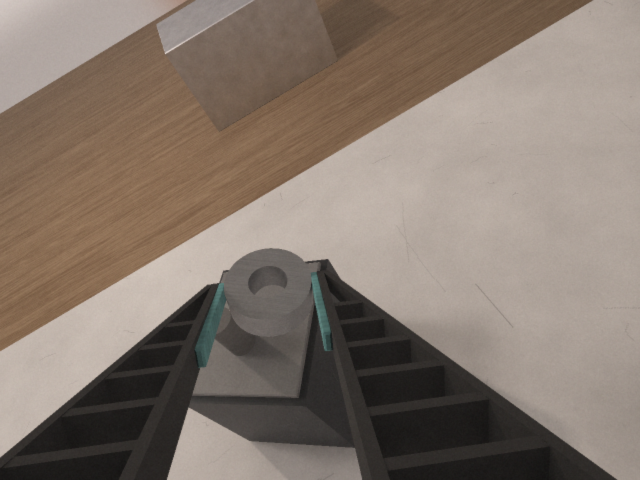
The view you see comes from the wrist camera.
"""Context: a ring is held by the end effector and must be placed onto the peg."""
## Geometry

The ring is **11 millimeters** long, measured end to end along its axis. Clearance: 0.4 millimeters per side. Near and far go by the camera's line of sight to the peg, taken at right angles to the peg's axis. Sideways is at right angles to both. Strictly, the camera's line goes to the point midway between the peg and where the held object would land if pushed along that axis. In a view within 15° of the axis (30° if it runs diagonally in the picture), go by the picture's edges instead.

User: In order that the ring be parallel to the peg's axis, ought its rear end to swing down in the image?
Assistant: Yes
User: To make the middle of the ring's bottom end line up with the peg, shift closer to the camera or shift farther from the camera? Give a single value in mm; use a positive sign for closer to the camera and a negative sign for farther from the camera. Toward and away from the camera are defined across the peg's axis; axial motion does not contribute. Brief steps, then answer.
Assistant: Leading end at [271, 300], peg at [217, 320]
Gap along the axis ≈ 11.1 mm
Pushed straight on, it lands at [285, 315]
Its miss has a component of 45.9 px closer to the camera
Scale that way ≈ 2.03 px/mm
Offset = 45.9 / 2.03 = 22.6 mm
Answer: -22.6
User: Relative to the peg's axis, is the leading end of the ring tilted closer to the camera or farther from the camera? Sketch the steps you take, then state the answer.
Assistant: Leading end at [271, 300]
10 mm back along its center line: [267, 282]
If it were straight, that would be at [257, 284]
The difference has a component of 4.7 px closer to the camera
At about 2.26 px/mm, that's 4.7 / 2.26 = 2.1 mm
Its rear end leans asin(2.1 / 10) = 12° that way, so its leading end points farther from the camera
Answer: Farther
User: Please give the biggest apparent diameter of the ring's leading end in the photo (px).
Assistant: 84
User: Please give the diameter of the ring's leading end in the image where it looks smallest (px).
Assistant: 68
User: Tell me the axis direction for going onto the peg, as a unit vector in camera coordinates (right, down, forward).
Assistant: [0.37, 0.60, 0.71]
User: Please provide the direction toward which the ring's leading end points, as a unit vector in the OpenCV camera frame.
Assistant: [0.03, 0.67, 0.75]
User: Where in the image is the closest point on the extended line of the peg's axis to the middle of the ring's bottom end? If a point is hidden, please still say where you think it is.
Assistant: [200, 306]
